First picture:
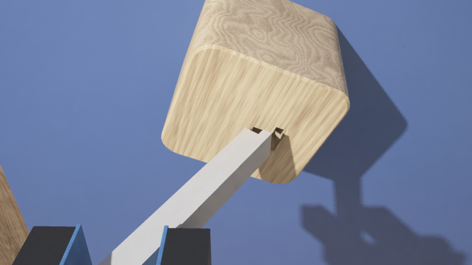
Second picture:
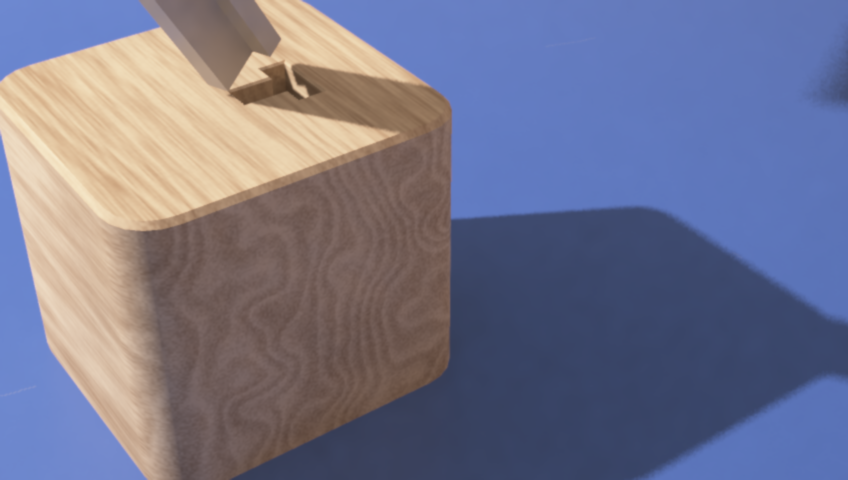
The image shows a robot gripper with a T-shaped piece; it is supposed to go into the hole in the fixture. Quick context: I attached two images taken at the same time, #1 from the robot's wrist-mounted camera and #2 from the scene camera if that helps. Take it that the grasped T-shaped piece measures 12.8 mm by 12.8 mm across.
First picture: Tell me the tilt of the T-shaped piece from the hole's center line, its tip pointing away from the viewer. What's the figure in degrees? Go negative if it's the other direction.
2
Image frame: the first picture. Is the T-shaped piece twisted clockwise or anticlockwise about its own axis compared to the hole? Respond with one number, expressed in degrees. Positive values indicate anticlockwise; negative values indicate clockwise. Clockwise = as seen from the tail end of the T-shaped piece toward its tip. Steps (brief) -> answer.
Across its tip, its midline runs from (245, 131) to (270, 144)
Matched to the hole, that would run from (246, 128) to (269, 148)
So it's rolled about 21° anticlockwise
=> 21
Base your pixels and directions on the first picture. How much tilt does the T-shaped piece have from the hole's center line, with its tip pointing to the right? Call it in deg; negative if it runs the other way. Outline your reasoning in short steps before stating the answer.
Tip at (257, 138)
50 mm back along its center line: (176, 218)
If it were straight, that would be at (251, 245)
The difference has a component of 77.8 px to the left
At about 2.97 px/mm, that's 77.8 / 2.97 = 26.2 mm
Its tail end leans asin(26.2 / 50) = 32° that way, so its tip points to the right
=> 32
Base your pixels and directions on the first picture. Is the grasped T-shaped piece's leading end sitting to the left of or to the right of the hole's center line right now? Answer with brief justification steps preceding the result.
Tip at (257, 138), hole at (265, 137)
Gap along the axis ≈ 5.7 mm
Pushed straight in, it lands at (258, 128)
Its miss has a component of 7.9 px to the left
Scale that way ≈ 2.34 px/mm
Offset = 7.9 / 2.34 = 3.4 mm
=> left
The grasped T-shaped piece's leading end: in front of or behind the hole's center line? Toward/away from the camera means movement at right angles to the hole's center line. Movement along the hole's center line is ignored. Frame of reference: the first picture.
in front
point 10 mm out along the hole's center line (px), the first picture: (265, 153)
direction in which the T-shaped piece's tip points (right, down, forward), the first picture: [0.59, -0.55, 0.59]
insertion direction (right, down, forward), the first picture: [0.08, -0.69, 0.72]
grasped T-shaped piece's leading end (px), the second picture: (236, 59)
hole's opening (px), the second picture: (270, 86)
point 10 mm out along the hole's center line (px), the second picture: (266, 36)
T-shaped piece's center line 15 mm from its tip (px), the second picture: (198, 9)
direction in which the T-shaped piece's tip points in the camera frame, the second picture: [0.31, 0.44, 0.84]
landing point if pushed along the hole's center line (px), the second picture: (238, 87)
